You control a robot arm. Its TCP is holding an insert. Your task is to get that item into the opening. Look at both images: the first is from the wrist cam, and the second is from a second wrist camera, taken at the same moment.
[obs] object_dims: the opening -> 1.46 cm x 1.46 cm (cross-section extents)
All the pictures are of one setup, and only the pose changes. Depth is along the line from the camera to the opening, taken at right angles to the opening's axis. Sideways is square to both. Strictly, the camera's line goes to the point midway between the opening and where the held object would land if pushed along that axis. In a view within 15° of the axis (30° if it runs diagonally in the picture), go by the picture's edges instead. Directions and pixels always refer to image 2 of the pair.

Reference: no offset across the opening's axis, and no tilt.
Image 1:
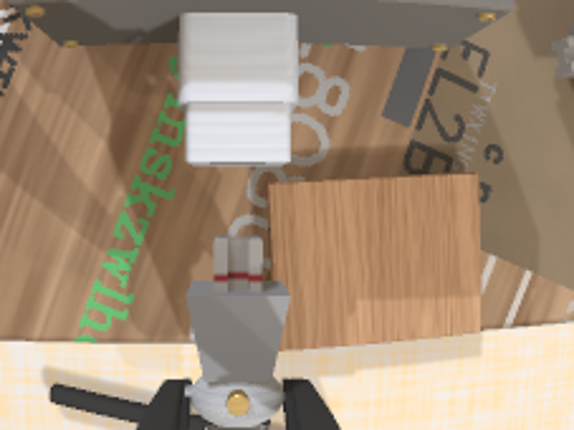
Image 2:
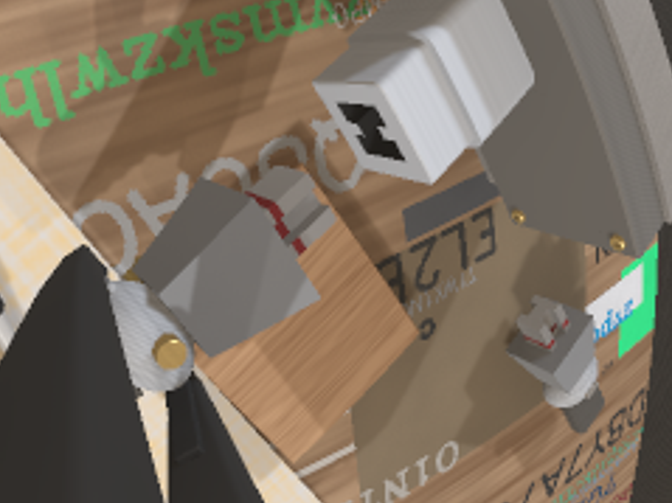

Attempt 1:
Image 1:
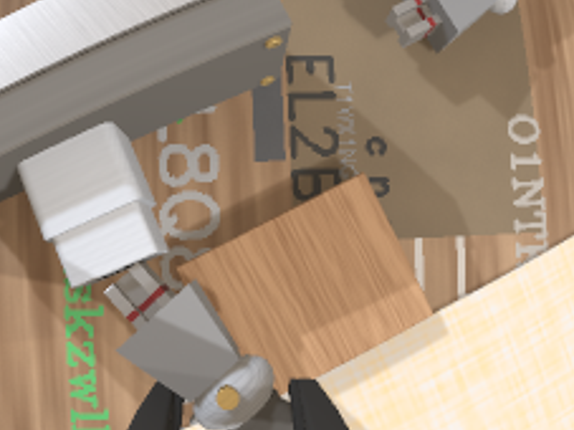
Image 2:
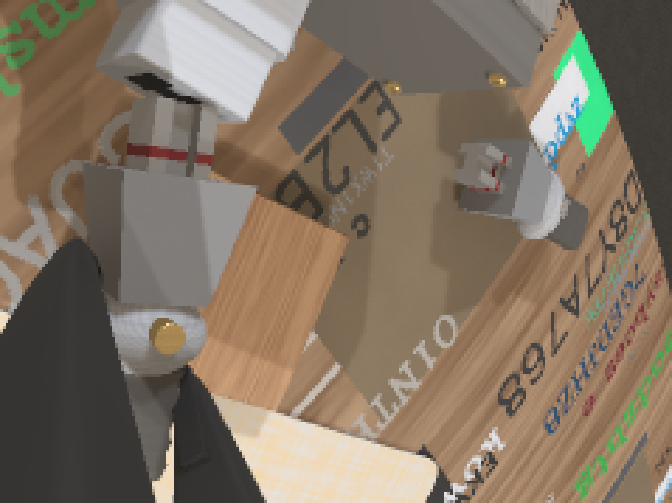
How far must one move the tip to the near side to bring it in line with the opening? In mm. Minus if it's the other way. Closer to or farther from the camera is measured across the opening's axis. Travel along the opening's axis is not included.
-4.7

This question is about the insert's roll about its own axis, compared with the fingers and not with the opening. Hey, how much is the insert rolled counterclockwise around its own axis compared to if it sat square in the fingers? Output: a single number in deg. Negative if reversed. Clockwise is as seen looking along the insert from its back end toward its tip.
+1
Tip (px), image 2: (175, 102)
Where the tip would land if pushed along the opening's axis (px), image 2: (179, 93)

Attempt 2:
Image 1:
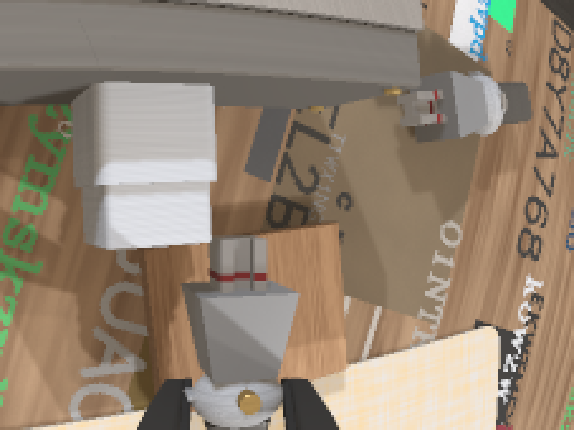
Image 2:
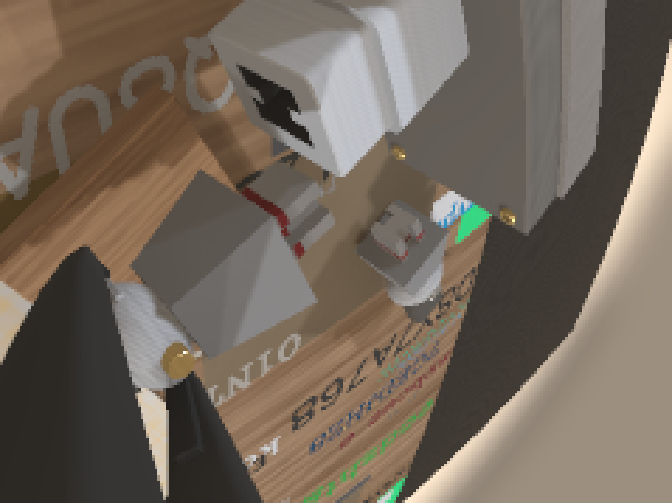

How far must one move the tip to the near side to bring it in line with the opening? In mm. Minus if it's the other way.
+21.2

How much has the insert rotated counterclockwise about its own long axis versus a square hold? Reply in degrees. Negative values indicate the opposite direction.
-15
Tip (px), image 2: (307, 190)
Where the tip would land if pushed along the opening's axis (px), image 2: (308, 189)

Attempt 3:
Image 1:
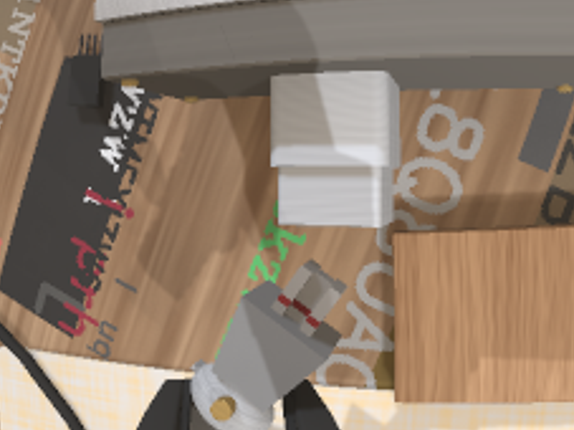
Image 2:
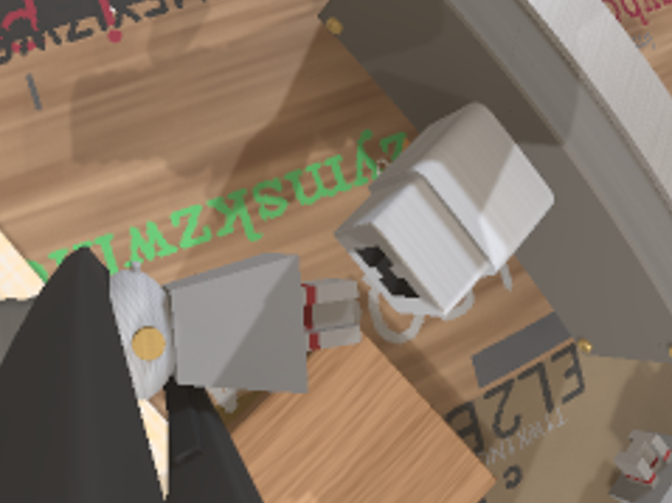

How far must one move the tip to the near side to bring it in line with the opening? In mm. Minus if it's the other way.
-6.6

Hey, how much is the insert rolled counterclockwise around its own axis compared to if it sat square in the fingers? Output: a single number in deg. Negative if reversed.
+23
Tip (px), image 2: (348, 308)
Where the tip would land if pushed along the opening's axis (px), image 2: (392, 265)

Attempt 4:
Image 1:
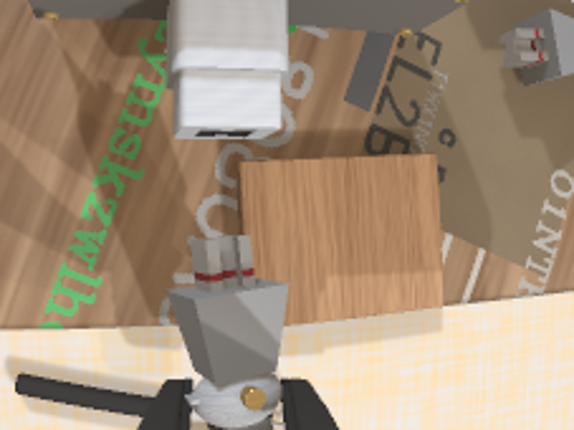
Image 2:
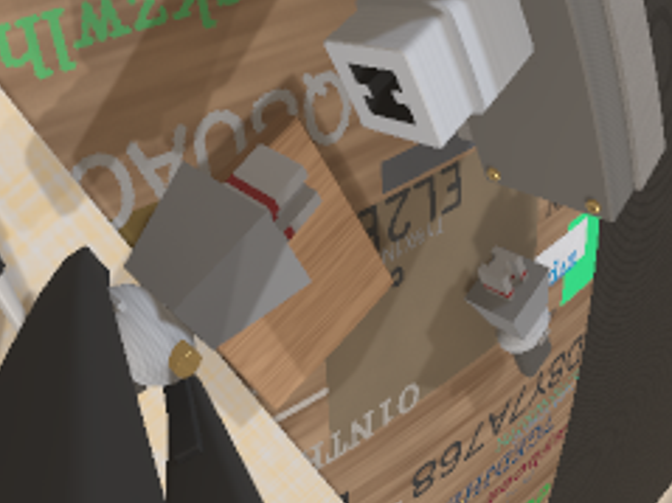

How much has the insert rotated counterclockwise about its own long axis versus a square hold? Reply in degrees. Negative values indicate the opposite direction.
-22
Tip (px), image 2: (291, 172)
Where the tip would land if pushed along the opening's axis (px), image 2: (377, 88)
